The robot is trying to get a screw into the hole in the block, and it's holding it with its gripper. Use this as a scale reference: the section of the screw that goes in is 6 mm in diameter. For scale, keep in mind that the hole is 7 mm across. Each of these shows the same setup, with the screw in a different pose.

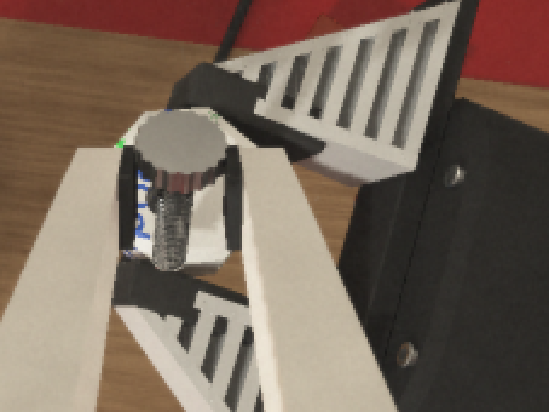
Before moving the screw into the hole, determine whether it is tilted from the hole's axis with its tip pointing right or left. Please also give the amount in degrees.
Left, 2 deg
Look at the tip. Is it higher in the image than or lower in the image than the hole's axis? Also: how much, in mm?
Lower, 11.6 mm
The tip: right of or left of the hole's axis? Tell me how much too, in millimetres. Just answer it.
Right, 0.6 mm
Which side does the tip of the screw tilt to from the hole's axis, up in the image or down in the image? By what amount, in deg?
Down, 32 deg
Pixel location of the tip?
[168, 259]
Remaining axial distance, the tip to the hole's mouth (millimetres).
Hard to tell from nearly end-on: roughly 0 to 18 mm. A side view would help.

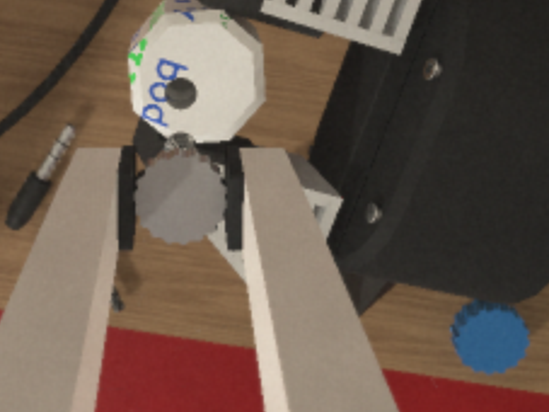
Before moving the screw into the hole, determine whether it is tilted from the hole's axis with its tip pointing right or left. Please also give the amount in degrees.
0 deg
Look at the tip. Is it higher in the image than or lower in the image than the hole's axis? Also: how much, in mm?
Lower, 0.4 mm
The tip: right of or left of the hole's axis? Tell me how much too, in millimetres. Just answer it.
0.0 mm
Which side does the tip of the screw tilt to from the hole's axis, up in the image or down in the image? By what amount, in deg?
0 deg
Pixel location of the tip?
[180, 147]
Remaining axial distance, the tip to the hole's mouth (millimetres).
Hard to tell from nearly end-on: roughly 31 to 55 mm. A side view would help.

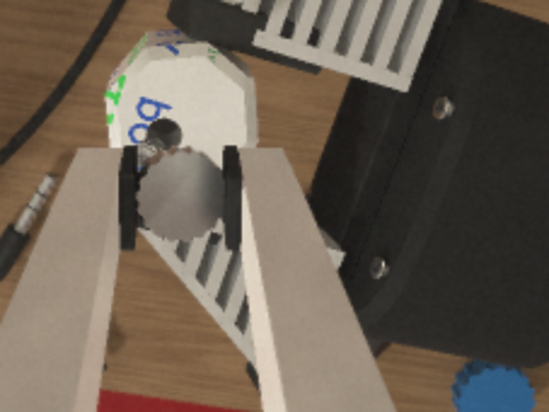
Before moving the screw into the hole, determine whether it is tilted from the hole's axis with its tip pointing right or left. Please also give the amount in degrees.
Left, 11 deg
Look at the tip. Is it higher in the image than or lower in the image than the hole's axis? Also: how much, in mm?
Higher, 0.1 mm
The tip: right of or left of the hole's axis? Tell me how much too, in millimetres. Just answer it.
Left, 2.4 mm
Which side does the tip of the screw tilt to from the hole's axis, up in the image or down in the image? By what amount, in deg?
0 deg
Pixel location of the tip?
[149, 153]
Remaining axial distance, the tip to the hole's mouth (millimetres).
Hard to tell from nearly end-on: roughly 7 to 28 mm. A side view would help.

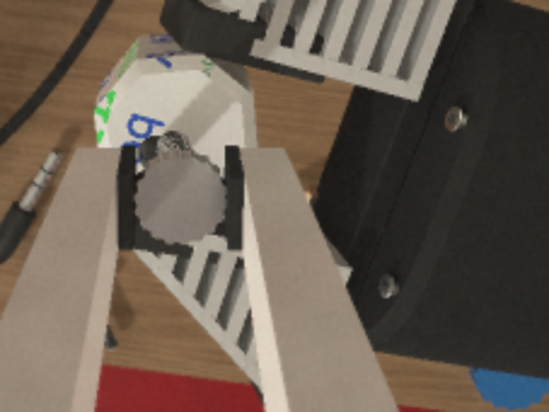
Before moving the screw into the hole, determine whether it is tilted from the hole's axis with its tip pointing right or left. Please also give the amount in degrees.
Left, 3 deg
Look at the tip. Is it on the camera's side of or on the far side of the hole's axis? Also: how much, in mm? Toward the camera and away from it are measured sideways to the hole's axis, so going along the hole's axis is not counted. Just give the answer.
Camera's side, 1.8 mm
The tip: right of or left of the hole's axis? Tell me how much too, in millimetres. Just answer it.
Right, 2.7 mm
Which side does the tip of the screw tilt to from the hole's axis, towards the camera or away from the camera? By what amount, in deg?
0 deg
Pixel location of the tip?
[173, 146]
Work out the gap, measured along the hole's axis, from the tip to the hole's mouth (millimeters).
0.6 mm

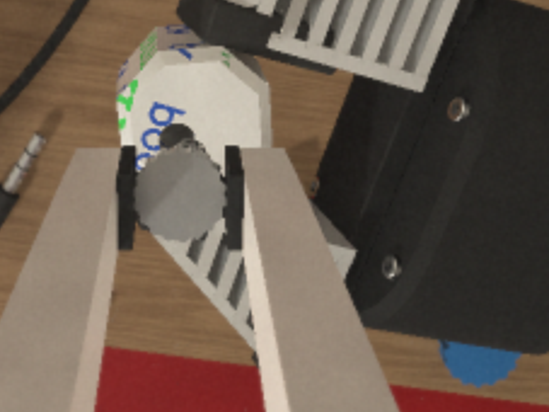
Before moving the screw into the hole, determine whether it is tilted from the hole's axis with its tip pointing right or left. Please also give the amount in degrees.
Right, 5 deg
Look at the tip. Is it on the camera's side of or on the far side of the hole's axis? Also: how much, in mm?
Camera's side, 0.5 mm
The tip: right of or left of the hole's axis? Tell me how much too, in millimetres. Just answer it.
Right, 1.9 mm
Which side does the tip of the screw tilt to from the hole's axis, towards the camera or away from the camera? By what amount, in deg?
Away, 6 deg
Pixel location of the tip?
[189, 154]
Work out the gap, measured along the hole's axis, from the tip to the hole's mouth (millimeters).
10.0 mm

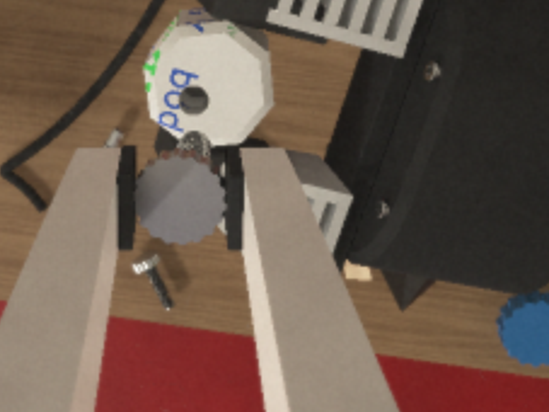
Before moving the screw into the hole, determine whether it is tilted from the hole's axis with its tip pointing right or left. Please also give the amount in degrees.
Right, 2 deg
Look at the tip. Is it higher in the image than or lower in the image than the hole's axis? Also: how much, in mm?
Higher, 5.0 mm
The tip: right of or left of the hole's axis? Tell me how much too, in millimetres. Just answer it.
Right, 2.7 mm
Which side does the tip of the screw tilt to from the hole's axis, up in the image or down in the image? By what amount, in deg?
Up, 1 deg
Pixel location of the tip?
[194, 146]
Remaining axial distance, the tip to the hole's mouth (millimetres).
Hard to tell from nearly end-on: roughly 45 to 70 mm. A side view would help.

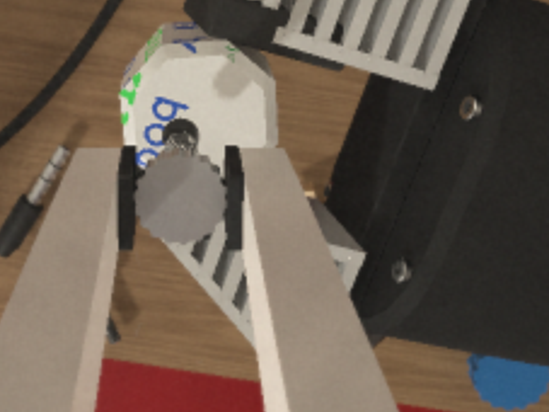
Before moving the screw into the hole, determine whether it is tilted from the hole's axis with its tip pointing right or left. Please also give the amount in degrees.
0 deg
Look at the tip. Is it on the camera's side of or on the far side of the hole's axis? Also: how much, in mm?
0.0 mm
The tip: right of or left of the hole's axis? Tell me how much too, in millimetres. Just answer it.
0.0 mm
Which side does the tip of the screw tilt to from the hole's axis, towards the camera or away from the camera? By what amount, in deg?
0 deg
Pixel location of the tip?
[180, 147]
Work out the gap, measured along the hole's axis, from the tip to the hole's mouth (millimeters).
6.9 mm

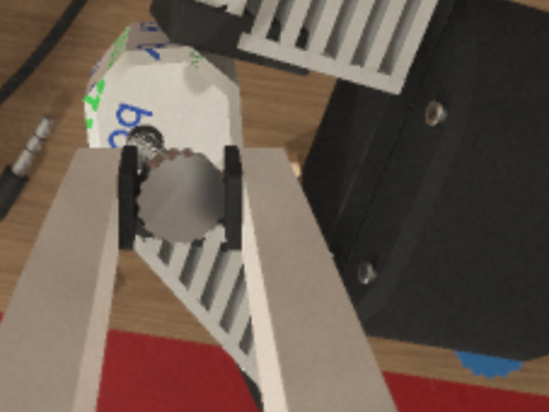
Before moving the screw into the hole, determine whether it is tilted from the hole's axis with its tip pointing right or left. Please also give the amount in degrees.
Left, 14 deg
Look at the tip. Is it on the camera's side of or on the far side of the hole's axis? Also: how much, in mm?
Camera's side, 1.5 mm
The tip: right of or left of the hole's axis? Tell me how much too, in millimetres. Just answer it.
Left, 0.2 mm
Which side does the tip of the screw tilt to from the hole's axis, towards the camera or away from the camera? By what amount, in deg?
Away, 4 deg
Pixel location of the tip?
[143, 147]
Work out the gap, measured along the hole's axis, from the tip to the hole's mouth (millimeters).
7.0 mm
